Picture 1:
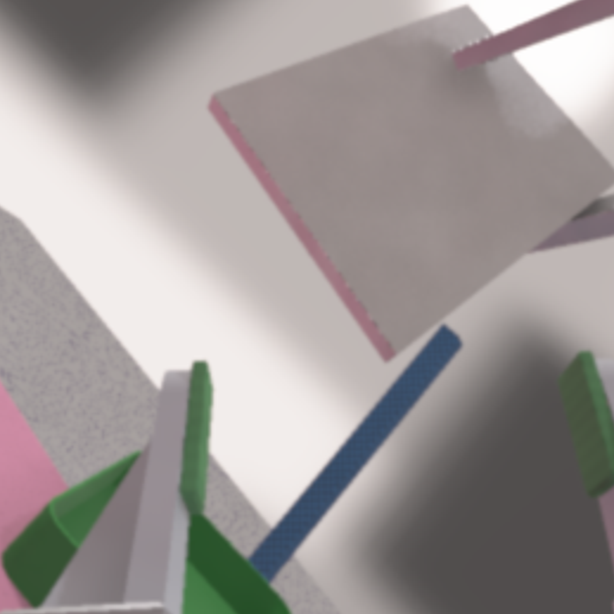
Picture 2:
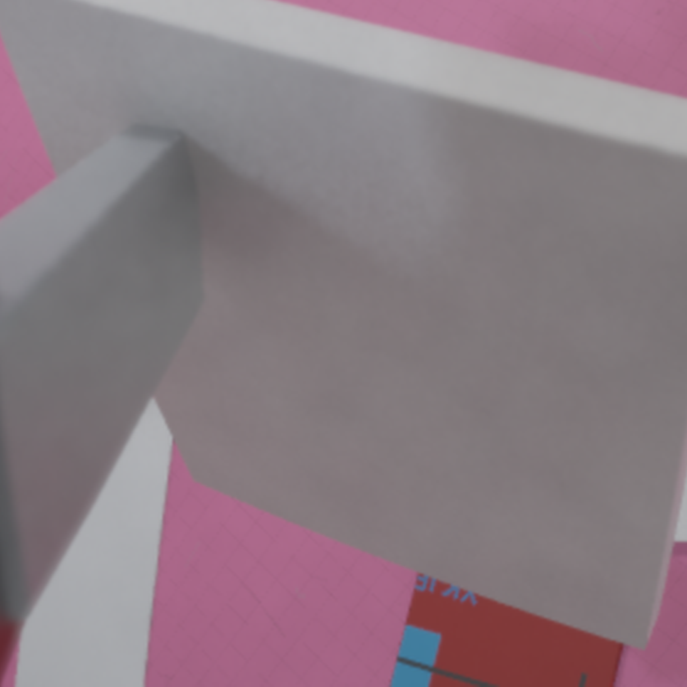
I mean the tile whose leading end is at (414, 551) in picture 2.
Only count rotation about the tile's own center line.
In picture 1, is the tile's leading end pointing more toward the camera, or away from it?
Toward

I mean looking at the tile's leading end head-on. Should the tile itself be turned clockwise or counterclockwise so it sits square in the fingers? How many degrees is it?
24° clockwise

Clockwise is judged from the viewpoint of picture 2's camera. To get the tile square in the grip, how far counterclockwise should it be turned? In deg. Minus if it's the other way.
24

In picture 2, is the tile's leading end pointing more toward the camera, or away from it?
Away
